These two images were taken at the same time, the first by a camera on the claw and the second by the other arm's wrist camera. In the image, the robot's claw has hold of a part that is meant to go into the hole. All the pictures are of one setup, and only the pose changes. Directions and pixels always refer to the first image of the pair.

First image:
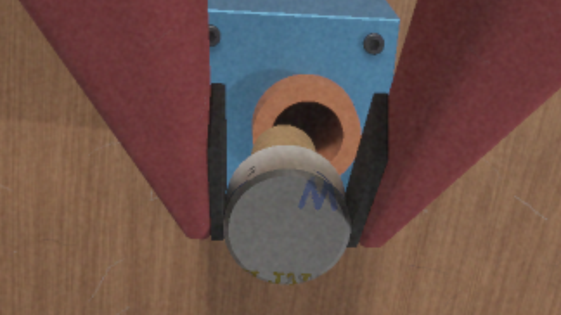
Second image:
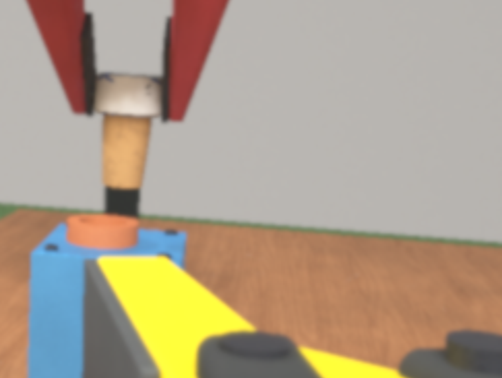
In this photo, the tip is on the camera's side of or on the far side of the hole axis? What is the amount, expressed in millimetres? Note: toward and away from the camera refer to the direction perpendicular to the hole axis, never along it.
1 mm to the camera's side
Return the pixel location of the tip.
(283, 156)

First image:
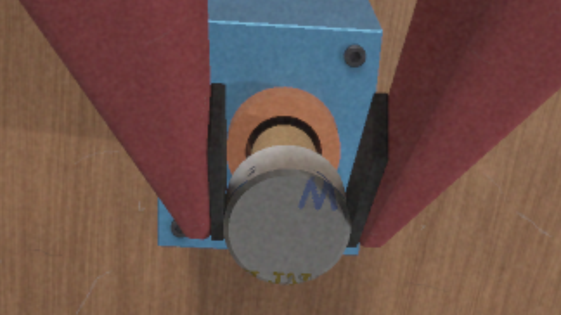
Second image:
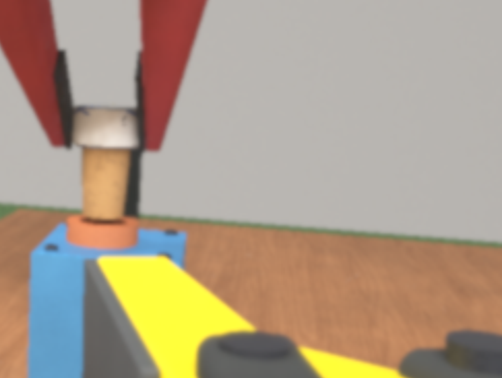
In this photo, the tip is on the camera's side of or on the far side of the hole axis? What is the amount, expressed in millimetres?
0 mm
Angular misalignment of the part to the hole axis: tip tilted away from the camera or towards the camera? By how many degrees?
0.0°
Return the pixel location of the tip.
(283, 156)

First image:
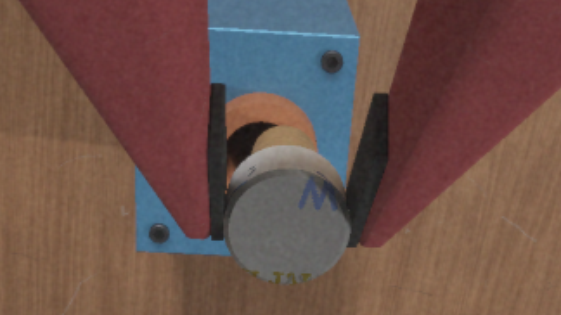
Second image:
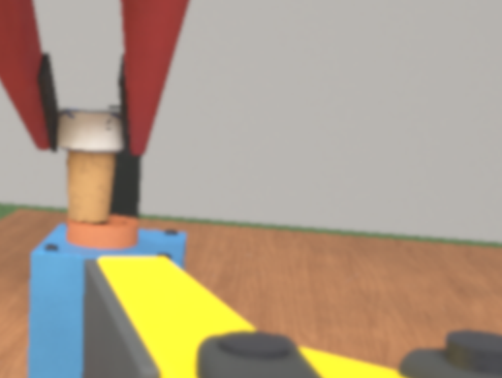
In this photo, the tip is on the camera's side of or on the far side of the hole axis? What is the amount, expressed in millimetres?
1 mm to the camera's side
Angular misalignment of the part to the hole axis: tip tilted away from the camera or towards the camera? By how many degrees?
0.2° away
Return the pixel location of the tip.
(283, 156)

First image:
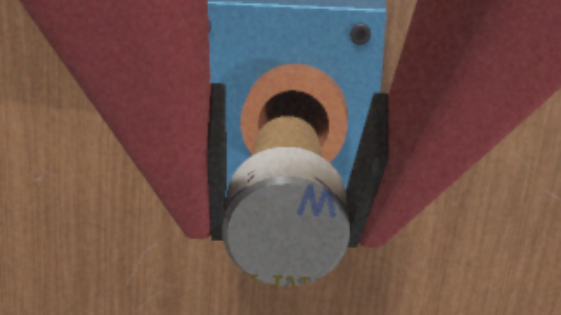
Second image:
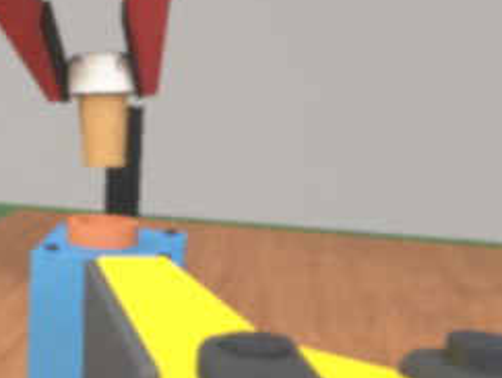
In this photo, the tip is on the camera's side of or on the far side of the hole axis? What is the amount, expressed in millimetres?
2 mm to the camera's side
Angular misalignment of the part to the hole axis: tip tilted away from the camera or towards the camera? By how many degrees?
3.6° towards
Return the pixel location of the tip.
(287, 146)

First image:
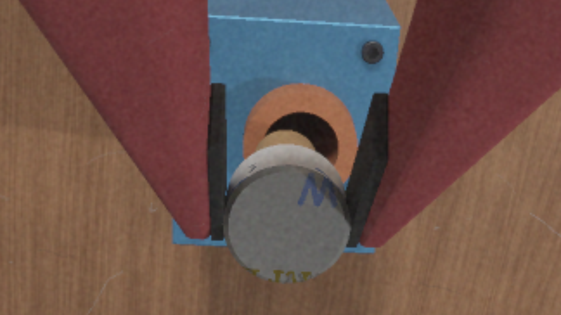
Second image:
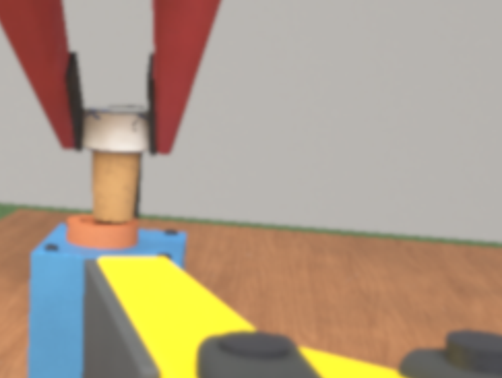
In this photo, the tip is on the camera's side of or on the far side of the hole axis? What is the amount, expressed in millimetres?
2 mm to the far side
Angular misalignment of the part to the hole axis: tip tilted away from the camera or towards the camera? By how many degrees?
2.1° away
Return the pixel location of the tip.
(285, 161)
